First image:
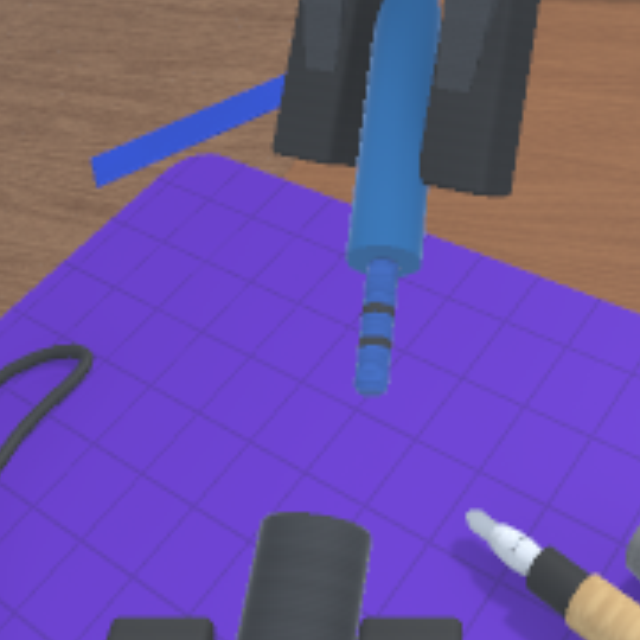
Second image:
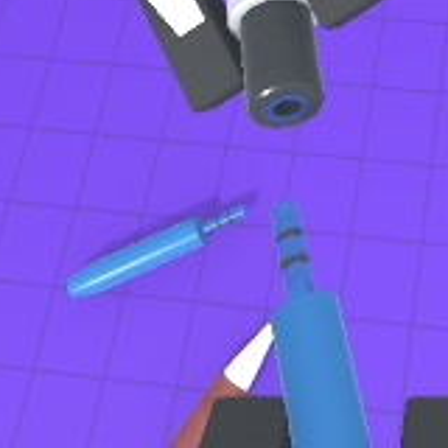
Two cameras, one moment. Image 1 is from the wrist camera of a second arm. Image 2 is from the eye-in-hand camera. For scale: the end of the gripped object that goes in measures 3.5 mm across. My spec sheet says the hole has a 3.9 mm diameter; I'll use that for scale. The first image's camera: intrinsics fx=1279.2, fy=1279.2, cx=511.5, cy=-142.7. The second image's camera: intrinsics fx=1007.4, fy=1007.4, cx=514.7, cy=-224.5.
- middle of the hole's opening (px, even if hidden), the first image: [317, 526]
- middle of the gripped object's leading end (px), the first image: [370, 392]
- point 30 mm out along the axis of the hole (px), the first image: [372, 228]
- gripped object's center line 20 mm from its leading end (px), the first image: [388, 210]
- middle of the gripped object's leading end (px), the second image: [283, 205]
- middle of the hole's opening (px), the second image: [286, 108]
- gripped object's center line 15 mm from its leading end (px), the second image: [306, 318]
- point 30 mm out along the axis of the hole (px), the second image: [314, 328]
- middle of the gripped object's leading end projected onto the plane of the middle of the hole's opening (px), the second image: [273, 118]
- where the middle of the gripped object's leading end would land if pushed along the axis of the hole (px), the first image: [346, 531]
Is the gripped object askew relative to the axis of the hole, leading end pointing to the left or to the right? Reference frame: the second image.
left
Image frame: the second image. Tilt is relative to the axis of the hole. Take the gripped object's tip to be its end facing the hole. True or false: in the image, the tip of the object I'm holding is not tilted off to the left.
False
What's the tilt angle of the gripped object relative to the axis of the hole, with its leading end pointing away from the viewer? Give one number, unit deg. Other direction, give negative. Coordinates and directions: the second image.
0.9
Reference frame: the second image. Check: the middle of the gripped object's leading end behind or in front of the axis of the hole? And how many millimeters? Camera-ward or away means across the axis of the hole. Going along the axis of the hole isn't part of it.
behind, 2 mm
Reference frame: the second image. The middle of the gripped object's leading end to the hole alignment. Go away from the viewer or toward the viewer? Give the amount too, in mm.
toward, 2 mm
